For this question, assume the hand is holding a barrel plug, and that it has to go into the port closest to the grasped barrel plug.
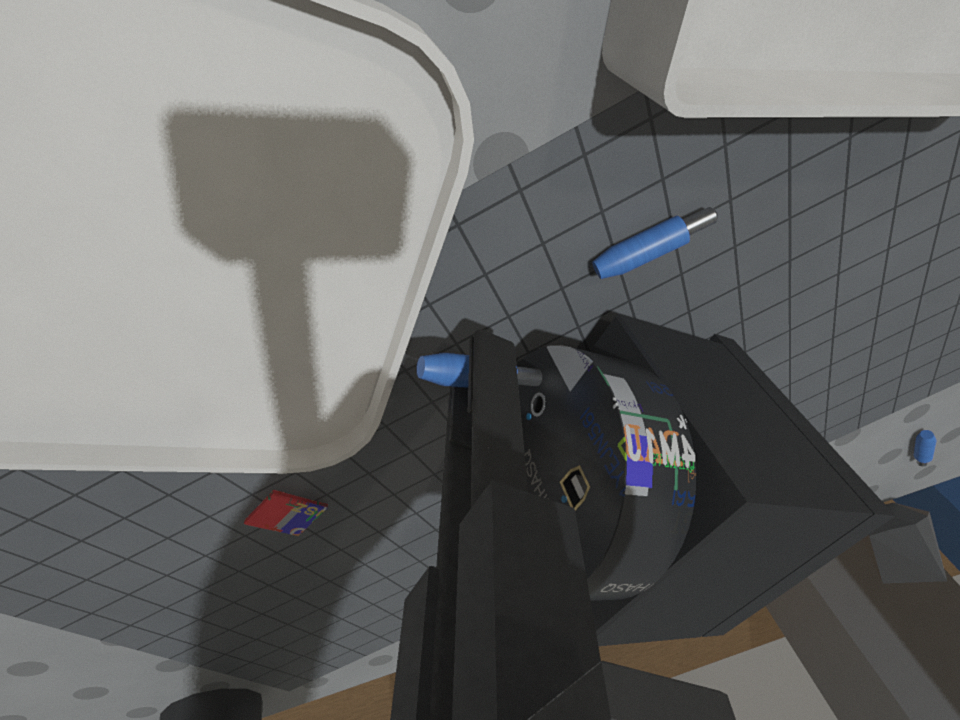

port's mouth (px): [538, 404]
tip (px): [539, 377]
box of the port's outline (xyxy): [532, 395, 543, 413]
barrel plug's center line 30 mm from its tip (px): [453, 370]
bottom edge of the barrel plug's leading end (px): [538, 383]
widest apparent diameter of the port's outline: 18 px
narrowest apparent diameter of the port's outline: 10 px
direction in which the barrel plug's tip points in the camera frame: [0.88, 0.09, 0.46]

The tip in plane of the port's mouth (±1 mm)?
yes
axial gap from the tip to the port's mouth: 0.3 mm
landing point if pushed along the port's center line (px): [540, 377]
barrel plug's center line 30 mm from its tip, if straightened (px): [455, 360]

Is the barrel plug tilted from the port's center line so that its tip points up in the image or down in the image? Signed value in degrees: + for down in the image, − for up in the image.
-5

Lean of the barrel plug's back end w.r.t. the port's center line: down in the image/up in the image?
down

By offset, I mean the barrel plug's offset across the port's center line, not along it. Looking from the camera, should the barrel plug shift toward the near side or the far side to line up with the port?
Near side

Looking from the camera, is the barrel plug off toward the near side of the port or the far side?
Far side
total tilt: 5°
